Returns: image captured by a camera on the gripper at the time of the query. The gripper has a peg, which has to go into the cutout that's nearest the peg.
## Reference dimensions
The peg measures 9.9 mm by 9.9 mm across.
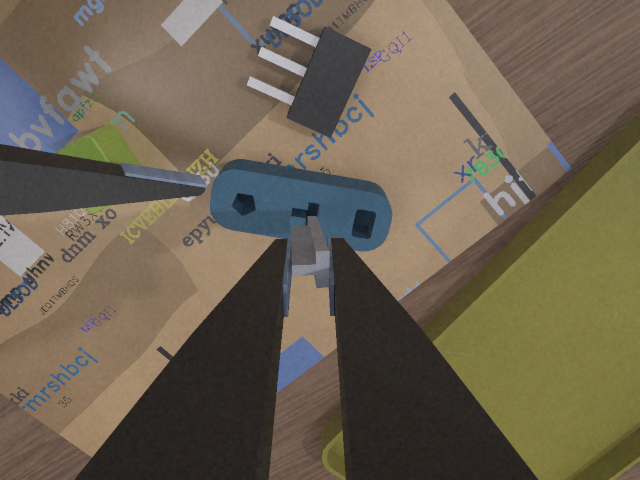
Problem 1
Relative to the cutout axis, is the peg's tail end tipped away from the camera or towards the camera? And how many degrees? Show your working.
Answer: If it were straight, the peg would be seen about 22° from end-on
It's seen about 10° from end-on
Its tail end leans 22 - 10 = 12° towards the camera, so its tip points away from the camera
Answer: 12 deg towards
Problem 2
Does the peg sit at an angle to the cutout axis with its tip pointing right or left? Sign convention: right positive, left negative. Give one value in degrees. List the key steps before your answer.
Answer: Tip at (303, 228)
50 mm back along its center line: (308, 256)
If it were straight, that would be at (301, 290)
The difference has a component of 5.9 px right
At about 3.37 px/mm, that's 5.9 / 3.37 = 1.8 mm
Its tail end leans asin(1.8 / 50) = 2° that way, so its tip points left
Answer: -2
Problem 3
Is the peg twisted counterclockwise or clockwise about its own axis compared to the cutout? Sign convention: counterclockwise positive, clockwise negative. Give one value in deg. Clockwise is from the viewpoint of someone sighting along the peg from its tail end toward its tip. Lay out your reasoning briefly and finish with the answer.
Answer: Across its tip, its midline runs from (291, 229) to (316, 228)
Matched to the cutout, that would run from (291, 226) to (316, 231)
So it's rolled about 11° counterclockwise
Answer: 11
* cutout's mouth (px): (304, 214)
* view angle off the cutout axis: 20 deg
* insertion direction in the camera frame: [0.00, -0.38, 0.92]
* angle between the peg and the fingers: 12 deg
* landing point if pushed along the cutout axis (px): (304, 214)
